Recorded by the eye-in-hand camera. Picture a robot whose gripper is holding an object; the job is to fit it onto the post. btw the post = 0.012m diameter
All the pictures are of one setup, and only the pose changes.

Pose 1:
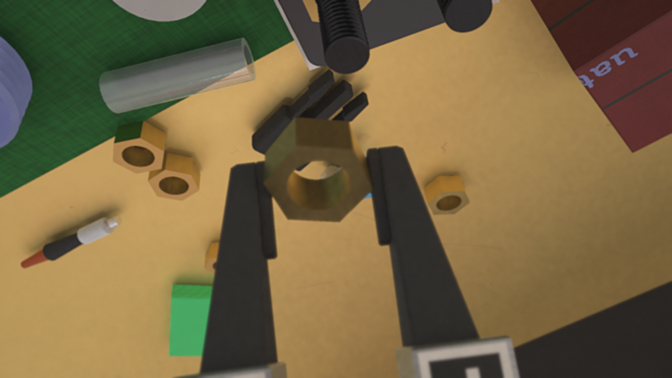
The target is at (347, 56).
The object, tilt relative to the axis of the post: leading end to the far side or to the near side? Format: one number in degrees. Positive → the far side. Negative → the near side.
11
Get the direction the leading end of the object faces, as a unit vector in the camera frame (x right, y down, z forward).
[-0.07, -0.65, 0.76]

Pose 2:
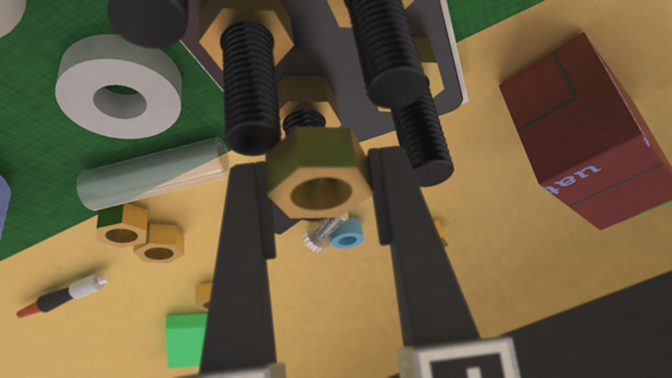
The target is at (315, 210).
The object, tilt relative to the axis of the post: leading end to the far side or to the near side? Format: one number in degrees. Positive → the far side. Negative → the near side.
0
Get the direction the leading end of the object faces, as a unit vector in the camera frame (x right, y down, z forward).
[-0.11, -0.84, 0.52]

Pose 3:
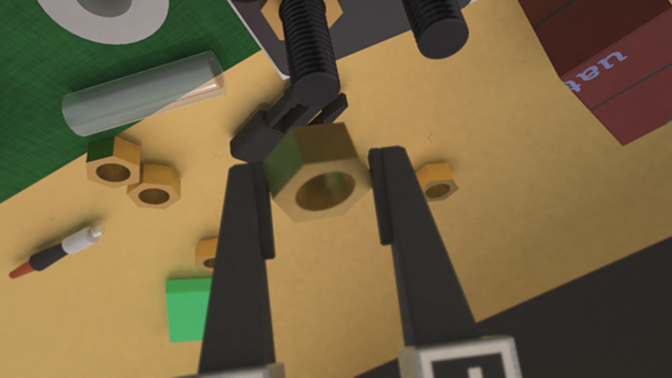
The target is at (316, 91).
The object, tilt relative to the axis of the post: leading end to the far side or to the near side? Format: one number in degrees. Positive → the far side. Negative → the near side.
2
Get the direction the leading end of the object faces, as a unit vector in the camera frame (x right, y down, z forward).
[-0.29, -0.78, 0.56]

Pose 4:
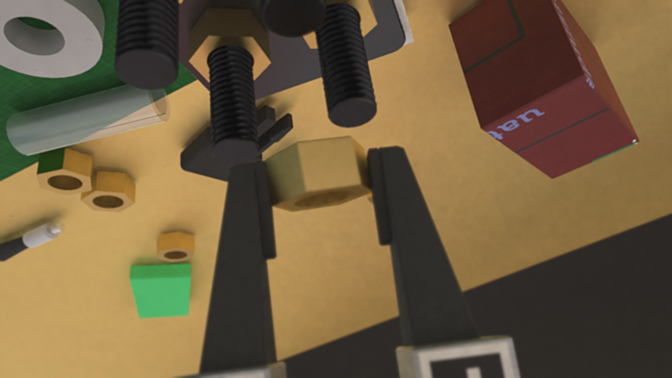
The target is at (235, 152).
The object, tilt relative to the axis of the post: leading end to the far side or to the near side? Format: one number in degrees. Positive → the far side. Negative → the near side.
-15
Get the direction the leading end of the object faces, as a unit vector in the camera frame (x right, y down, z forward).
[-0.19, -0.96, 0.20]

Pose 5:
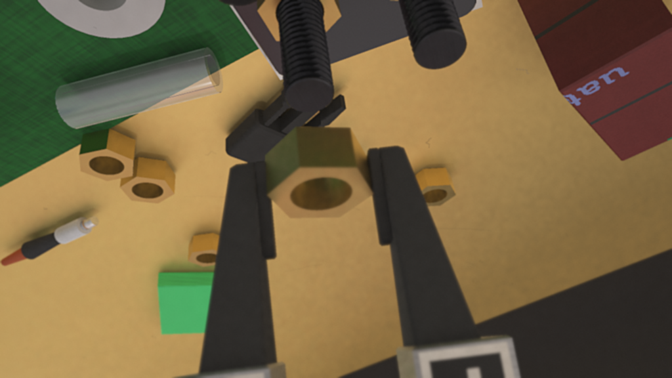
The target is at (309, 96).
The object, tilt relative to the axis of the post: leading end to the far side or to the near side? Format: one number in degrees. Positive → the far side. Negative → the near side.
0
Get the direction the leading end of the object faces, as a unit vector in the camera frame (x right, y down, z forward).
[-0.11, -0.84, 0.52]

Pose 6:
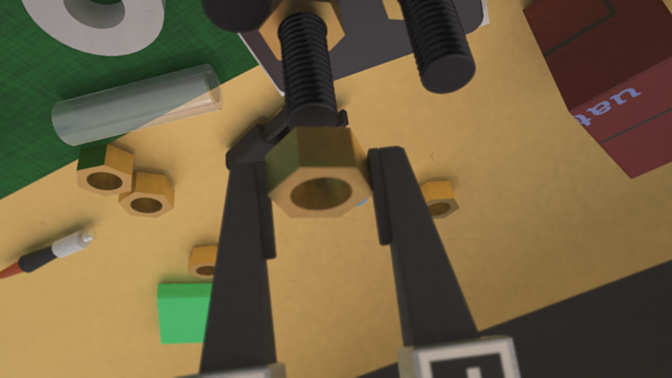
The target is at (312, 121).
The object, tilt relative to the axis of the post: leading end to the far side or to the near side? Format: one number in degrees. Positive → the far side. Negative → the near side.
0
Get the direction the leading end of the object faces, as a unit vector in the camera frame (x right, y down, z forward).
[-0.11, -0.84, 0.52]

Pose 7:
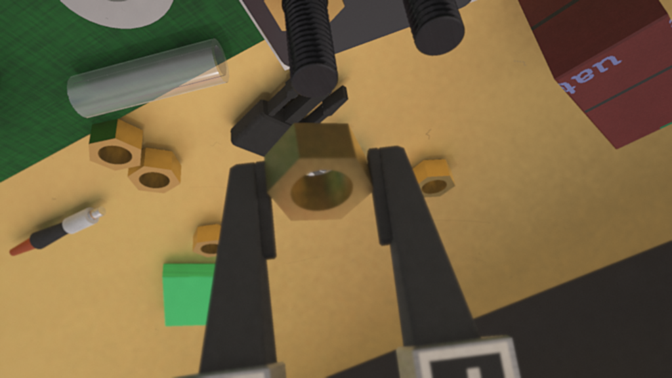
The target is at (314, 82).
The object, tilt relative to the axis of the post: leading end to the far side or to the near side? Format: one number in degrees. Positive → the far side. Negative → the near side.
8
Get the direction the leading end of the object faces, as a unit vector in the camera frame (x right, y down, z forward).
[-0.15, -0.76, 0.63]

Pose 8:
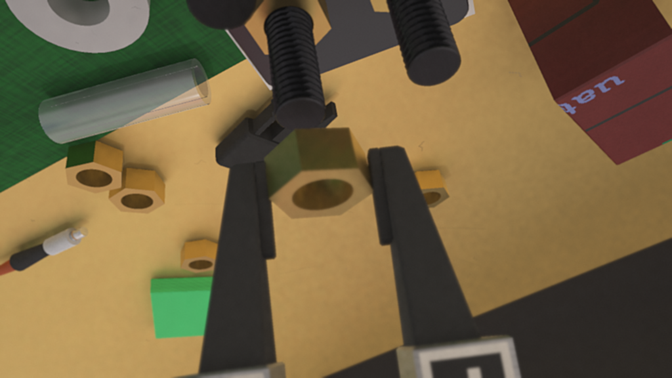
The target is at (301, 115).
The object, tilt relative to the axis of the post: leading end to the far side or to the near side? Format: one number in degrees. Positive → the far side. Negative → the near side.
-1
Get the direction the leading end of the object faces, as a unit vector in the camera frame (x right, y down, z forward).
[-0.17, -0.86, 0.48]
